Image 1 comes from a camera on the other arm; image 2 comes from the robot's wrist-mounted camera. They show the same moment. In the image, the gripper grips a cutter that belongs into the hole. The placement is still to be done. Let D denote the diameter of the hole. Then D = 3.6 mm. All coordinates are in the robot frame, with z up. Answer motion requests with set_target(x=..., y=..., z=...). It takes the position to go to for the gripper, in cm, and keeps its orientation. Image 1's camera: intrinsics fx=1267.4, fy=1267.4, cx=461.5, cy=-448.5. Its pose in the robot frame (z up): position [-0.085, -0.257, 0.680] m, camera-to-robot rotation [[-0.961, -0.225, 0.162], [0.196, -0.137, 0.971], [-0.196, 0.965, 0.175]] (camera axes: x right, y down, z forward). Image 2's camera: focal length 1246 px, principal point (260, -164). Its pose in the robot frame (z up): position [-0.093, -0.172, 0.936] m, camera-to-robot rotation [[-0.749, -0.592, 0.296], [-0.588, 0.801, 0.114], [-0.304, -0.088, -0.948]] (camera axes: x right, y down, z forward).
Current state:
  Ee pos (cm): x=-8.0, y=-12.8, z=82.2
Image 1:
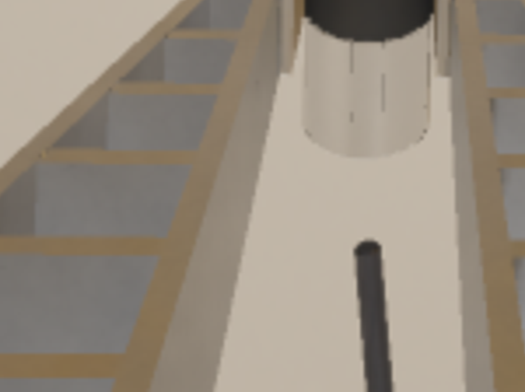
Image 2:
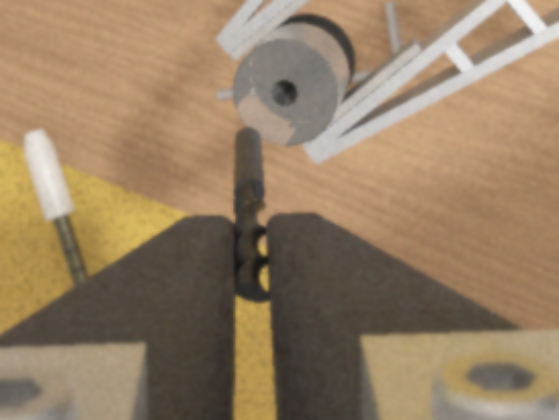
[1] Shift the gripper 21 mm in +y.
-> set_target(x=-8.0, y=-10.7, z=82.2)
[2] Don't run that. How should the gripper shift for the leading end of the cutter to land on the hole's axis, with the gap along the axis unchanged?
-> set_target(x=-8.0, y=-13.1, z=82.2)
